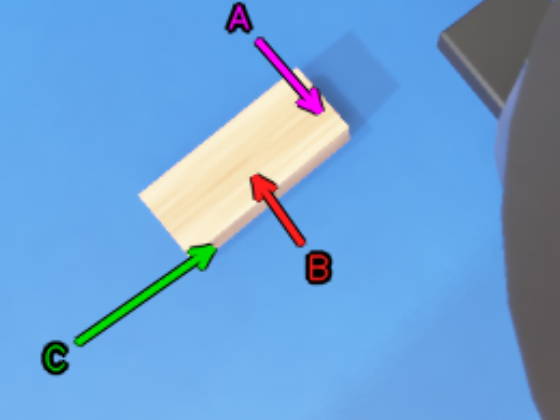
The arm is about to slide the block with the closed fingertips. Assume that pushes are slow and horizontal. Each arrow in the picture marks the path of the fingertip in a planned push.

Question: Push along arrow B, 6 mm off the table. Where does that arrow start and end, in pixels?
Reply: From (300, 242) to (256, 178)

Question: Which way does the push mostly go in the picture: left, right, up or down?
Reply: up

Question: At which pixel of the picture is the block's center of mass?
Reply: (247, 166)

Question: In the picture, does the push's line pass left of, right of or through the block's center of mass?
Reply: Through it

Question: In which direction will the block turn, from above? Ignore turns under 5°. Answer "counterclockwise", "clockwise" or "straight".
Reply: straight
